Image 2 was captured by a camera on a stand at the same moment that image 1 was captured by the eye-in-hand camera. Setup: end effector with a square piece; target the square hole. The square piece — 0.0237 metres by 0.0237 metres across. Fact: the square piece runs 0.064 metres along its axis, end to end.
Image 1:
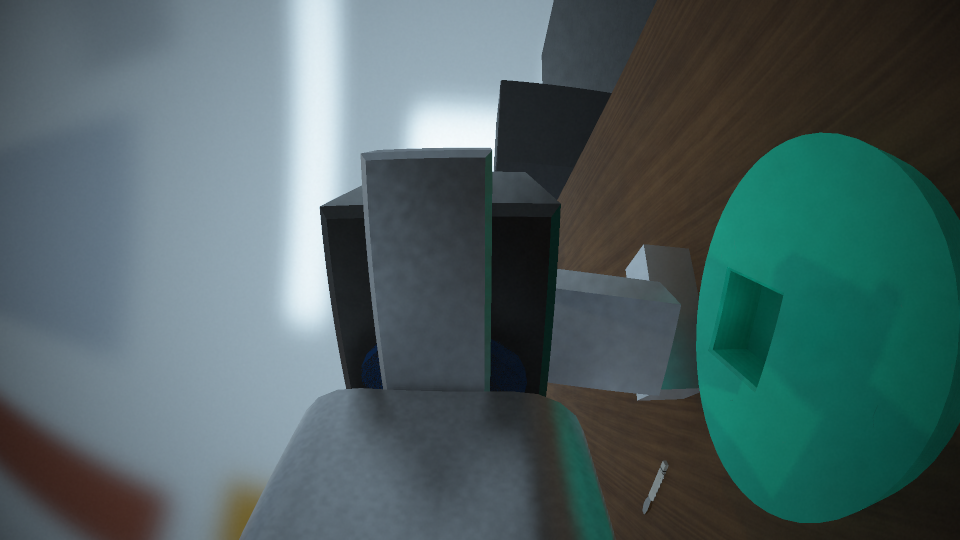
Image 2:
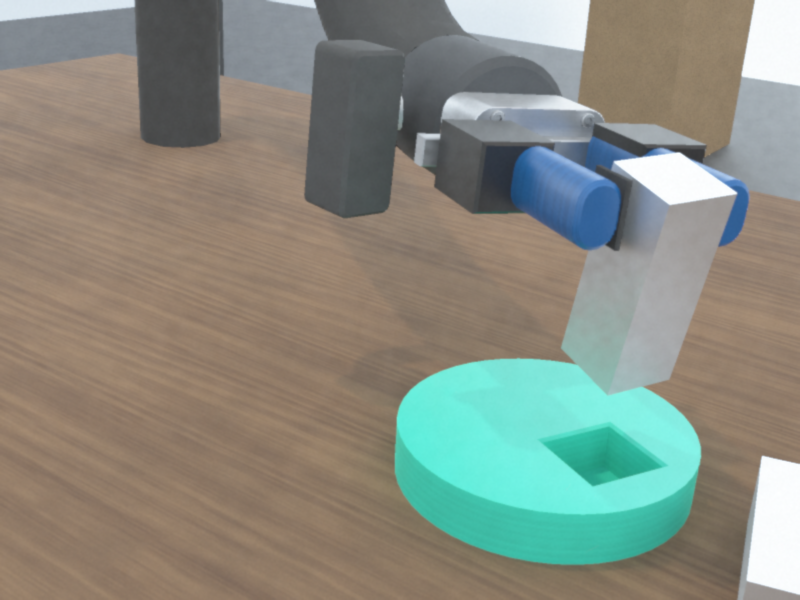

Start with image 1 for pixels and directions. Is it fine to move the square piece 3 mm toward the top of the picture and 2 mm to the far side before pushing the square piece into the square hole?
No. Swing the square piece's tail end 5° toward the bottom of the picture and 11° to the near side, pivoting on its leading end. Then make that move, and guide it straight in.
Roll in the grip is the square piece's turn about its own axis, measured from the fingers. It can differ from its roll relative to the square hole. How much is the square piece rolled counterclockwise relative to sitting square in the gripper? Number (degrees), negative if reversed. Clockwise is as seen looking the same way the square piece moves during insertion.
8
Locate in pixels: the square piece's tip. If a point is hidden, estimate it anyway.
[660, 335]
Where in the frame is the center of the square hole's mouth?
[742, 325]
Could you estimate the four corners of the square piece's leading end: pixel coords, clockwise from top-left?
[659, 282], [681, 304], [659, 395], [644, 358]
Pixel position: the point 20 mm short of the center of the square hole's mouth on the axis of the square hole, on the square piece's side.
[687, 324]
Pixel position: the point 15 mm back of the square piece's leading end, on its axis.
[606, 328]
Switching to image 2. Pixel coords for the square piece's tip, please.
[614, 363]
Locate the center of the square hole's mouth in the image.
[601, 452]
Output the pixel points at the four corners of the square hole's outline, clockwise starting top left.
[541, 440], [609, 423], [664, 464], [593, 484]
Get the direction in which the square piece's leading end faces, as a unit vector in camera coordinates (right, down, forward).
[-0.14, 0.82, 0.56]
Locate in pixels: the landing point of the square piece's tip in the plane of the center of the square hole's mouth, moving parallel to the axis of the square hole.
[602, 446]
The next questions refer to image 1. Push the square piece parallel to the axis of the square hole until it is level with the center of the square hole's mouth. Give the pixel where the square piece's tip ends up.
[745, 336]
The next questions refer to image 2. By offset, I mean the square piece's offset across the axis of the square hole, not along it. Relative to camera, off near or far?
Far
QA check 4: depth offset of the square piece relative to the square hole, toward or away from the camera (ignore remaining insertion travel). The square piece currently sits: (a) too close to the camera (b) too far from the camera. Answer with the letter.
b
